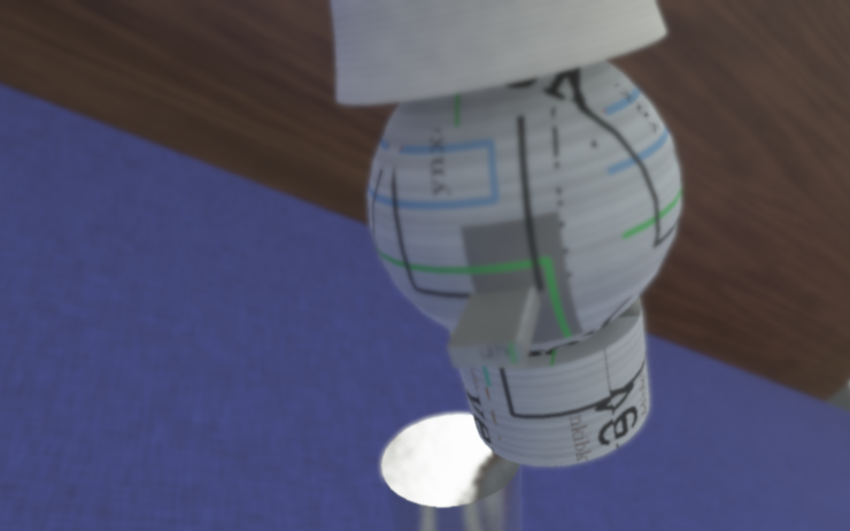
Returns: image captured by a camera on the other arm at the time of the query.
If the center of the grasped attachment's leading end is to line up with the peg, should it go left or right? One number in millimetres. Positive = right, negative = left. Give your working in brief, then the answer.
Leading end at [560, 406], peg at [452, 455]
Gap along the axis ≈ 8.7 mm
Pushed straight on, it lands at [559, 454]
Its miss has a component of 107.2 px right
Scale that way ≈ 6.8 px/mm
Offset = 107.2 / 6.8 = 15.8 mm
Answer: -15.8
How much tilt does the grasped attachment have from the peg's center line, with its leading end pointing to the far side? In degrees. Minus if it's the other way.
2
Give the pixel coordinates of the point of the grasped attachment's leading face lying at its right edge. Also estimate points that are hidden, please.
[647, 391]
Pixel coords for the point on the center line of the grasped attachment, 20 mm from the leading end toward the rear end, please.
[537, 277]
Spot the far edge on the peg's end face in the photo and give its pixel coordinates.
[456, 415]
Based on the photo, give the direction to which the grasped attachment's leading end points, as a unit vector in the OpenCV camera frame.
[0.18, 0.84, 0.51]
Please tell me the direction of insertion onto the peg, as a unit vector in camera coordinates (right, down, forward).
[0.01, 0.88, 0.48]
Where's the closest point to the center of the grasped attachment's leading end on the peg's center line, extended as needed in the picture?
[448, 407]
